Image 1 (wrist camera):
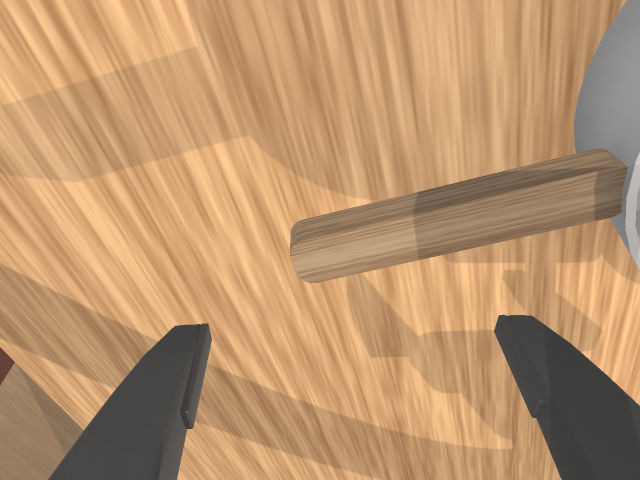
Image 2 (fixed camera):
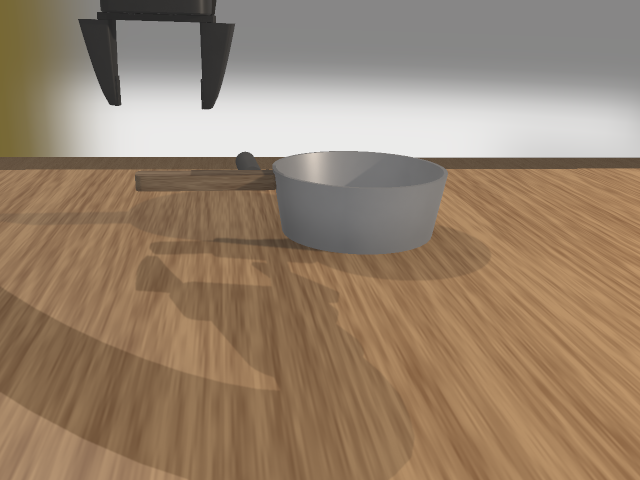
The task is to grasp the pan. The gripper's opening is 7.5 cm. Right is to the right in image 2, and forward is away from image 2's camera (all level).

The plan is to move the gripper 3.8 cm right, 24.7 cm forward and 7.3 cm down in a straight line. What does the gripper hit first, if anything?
Nothing
